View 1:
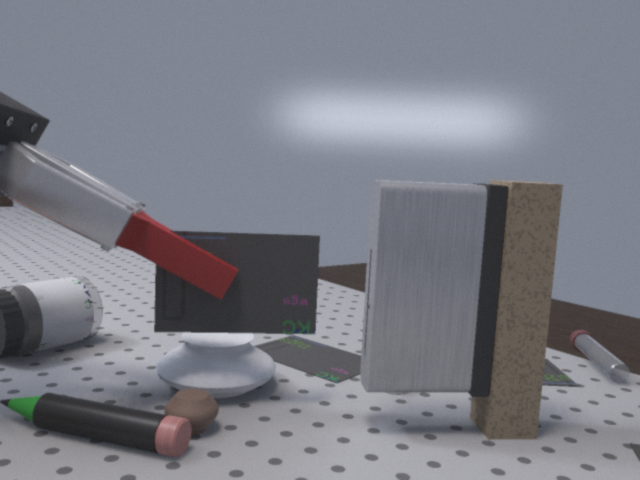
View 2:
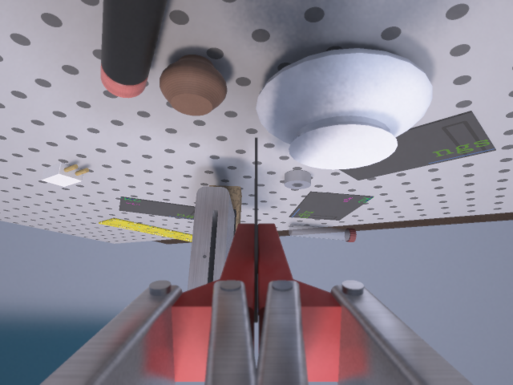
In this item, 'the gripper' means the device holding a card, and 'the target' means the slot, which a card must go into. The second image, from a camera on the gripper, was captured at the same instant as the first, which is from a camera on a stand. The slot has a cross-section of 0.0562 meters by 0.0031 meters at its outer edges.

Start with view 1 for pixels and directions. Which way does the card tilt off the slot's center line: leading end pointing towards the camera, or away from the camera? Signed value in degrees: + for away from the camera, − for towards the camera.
0
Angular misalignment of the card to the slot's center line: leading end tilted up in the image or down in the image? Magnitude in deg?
0°
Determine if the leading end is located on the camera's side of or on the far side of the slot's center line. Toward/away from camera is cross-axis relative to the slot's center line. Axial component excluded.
Far side
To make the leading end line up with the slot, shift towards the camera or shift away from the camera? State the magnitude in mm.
Towards, 24.7 mm
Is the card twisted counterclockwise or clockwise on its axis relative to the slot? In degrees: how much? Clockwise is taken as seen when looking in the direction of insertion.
Counterclockwise, 2°
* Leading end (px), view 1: (317, 285)
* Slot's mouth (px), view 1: (367, 304)
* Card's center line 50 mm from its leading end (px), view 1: (224, 283)
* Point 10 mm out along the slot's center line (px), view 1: (348, 304)
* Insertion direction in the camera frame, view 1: [0.99, 0.03, 0.12]
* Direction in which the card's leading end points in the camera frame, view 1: [0.99, 0.03, 0.12]
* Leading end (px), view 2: (257, 260)
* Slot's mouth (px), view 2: (212, 256)
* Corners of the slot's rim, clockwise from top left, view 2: (213, 209), (218, 210), (210, 308), (205, 307)
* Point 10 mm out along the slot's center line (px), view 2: (209, 254)
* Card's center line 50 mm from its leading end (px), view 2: (256, 243)
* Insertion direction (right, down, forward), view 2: [0.00, 0.31, 0.95]
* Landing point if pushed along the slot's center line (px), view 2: (257, 265)
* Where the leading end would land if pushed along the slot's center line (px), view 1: (357, 286)
